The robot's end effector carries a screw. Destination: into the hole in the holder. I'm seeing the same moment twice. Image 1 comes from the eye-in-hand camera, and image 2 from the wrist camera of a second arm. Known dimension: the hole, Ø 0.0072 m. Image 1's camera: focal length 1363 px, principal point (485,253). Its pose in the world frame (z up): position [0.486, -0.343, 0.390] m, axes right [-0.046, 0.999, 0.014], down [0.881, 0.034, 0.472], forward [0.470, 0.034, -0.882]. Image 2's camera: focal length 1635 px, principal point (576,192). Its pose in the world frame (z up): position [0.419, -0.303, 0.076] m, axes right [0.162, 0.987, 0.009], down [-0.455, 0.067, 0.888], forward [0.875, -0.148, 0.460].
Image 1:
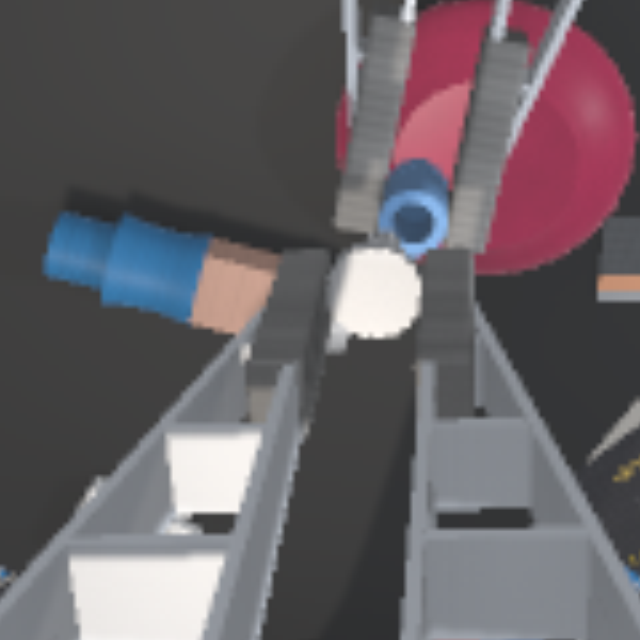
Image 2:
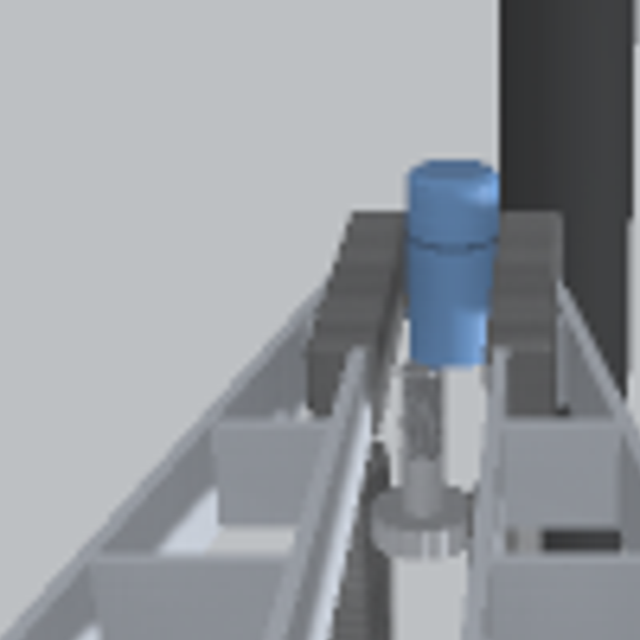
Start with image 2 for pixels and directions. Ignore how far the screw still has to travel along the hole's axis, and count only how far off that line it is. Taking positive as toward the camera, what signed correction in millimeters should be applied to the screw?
+3.9 mm
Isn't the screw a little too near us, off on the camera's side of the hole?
No
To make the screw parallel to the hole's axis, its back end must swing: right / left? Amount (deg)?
0°
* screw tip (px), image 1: (383,245)
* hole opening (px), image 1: (413,223)
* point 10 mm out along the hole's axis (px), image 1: (411,240)
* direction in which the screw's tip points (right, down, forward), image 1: [-0.02, -0.30, 0.95]
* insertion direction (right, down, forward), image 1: [-0.02, -0.30, 0.95]
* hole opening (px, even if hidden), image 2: (453,351)
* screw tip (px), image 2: (423,366)
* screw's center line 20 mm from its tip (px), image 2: (423,505)
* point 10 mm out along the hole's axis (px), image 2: (453,423)
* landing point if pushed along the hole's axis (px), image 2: (423,339)
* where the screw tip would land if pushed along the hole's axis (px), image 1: (384,239)
